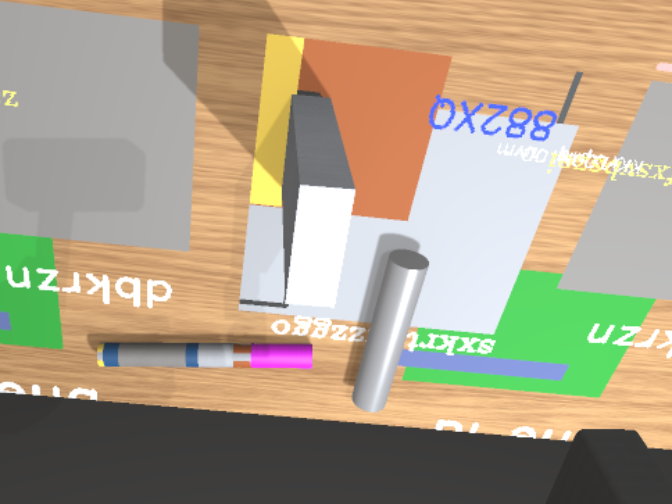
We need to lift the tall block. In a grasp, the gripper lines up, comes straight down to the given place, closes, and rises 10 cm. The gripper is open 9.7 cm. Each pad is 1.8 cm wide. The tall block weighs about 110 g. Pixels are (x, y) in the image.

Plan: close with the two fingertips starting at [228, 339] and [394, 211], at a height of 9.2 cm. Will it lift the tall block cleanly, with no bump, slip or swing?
No.
